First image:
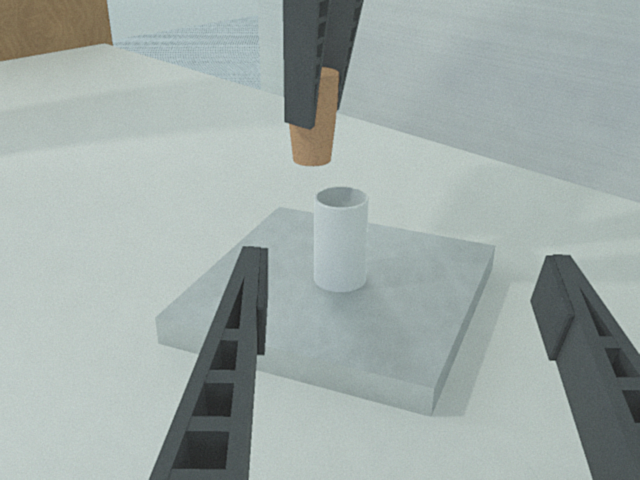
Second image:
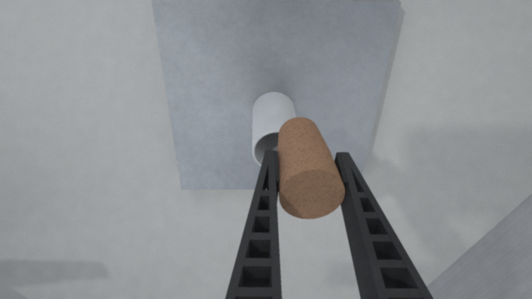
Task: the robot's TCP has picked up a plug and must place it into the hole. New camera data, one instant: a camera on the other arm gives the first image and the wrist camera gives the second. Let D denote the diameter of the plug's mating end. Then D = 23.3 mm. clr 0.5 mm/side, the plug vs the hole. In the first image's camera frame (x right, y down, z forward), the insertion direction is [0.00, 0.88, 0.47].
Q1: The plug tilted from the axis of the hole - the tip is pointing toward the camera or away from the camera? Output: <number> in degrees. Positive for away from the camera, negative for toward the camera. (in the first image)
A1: -1

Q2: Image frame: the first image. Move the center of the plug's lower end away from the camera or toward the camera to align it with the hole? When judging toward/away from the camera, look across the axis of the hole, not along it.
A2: Toward

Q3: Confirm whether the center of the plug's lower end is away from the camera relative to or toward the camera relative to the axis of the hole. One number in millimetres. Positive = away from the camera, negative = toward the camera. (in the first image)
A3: 15

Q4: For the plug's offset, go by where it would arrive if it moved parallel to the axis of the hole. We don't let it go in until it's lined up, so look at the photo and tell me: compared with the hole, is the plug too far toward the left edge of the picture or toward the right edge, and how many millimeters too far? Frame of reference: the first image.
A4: Toward the left edge, 14 mm

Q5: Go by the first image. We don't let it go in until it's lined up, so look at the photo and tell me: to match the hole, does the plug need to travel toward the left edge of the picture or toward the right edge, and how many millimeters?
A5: Toward the right edge, 14 mm
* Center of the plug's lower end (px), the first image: (312, 159)
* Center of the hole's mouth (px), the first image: (341, 196)
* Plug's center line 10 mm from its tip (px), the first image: (312, 140)
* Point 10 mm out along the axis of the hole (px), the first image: (341, 177)
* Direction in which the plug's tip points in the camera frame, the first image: [-0.01, 0.89, 0.46]
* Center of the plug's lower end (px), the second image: (298, 134)
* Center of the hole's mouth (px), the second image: (276, 151)
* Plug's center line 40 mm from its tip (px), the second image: (310, 190)
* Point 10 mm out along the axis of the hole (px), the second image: (277, 162)
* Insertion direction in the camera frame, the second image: [-0.02, -0.57, 0.82]
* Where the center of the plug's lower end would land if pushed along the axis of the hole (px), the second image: (295, 120)
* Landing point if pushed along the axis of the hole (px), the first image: (312, 184)
